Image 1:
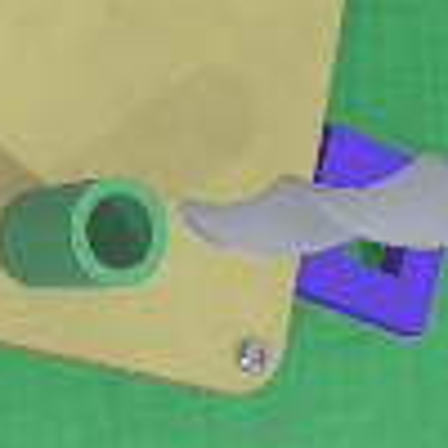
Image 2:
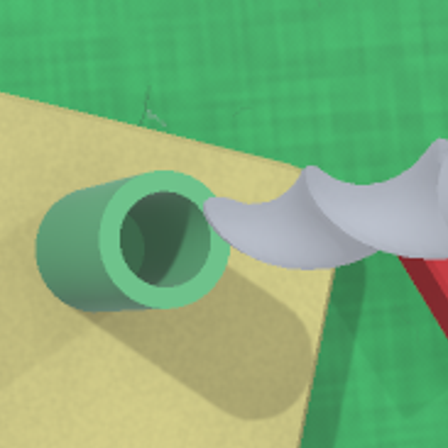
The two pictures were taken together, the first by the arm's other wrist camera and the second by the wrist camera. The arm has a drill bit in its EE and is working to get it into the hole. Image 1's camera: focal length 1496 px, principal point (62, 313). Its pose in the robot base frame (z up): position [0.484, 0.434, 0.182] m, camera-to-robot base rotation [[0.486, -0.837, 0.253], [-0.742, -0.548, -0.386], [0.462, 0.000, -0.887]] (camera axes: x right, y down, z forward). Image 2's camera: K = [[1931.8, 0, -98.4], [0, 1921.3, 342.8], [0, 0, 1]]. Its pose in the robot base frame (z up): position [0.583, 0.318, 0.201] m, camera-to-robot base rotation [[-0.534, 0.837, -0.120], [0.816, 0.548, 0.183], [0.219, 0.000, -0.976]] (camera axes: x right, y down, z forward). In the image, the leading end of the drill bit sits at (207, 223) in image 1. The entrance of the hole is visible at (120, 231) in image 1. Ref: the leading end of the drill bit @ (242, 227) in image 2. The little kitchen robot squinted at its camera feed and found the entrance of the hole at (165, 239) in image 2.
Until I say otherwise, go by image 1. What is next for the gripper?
It's lined up and straight, so slide it straight in.
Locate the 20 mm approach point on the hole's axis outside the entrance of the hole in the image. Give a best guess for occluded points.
(214, 222)
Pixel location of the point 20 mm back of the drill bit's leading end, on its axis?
(324, 211)
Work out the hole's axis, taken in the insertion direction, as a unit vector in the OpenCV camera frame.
[-0.46, 0.00, 0.89]
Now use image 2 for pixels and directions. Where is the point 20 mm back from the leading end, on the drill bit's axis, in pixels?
(347, 212)
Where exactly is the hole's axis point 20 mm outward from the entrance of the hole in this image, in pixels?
(249, 227)
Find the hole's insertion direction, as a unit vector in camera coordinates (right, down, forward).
[-0.22, 0.00, 0.98]
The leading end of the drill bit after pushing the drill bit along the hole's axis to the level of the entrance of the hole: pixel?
(165, 239)
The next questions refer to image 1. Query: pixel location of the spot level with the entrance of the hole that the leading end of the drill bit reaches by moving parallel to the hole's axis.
(120, 231)
